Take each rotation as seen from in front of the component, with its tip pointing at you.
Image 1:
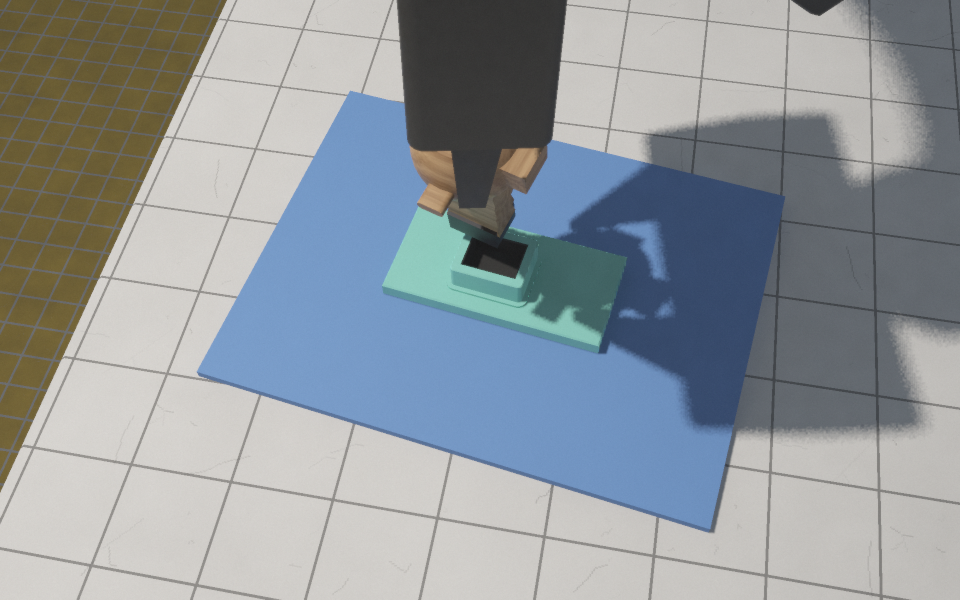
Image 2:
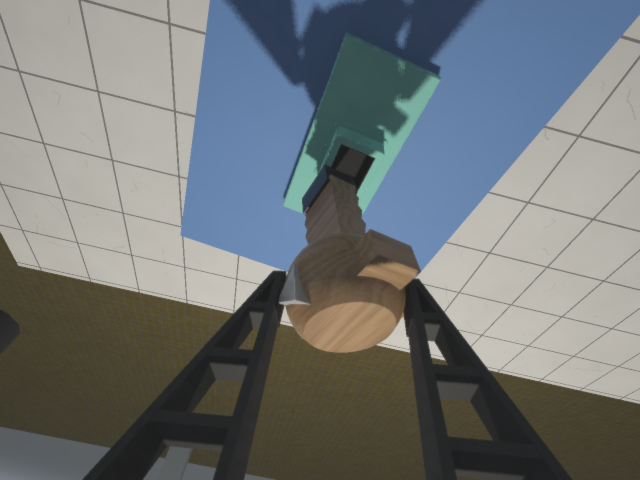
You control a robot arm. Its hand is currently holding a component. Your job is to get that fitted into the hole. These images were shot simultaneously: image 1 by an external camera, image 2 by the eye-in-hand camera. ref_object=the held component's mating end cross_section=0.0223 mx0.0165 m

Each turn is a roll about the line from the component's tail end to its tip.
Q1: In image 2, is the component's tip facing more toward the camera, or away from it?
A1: Away

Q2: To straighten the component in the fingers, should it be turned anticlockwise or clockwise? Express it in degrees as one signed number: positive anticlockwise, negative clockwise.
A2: -32

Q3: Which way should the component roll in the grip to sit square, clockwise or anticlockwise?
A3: Clockwise
